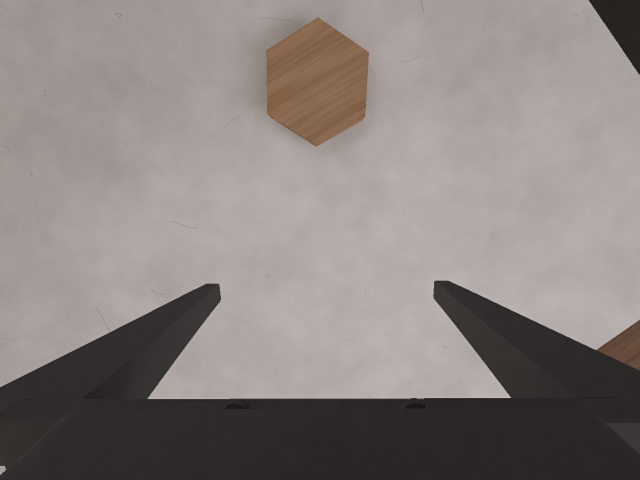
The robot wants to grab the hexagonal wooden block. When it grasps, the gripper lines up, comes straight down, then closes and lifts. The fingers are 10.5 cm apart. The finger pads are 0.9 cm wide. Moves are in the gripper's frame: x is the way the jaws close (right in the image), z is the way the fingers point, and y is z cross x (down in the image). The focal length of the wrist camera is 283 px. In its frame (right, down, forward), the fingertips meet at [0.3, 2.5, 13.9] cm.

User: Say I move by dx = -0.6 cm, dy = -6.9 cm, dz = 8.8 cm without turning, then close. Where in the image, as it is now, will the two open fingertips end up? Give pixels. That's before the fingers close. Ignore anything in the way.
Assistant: [245, 158] and [387, 154]

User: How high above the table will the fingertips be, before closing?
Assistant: 0.6 cm

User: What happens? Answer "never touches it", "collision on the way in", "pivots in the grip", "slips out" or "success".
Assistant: never touches it
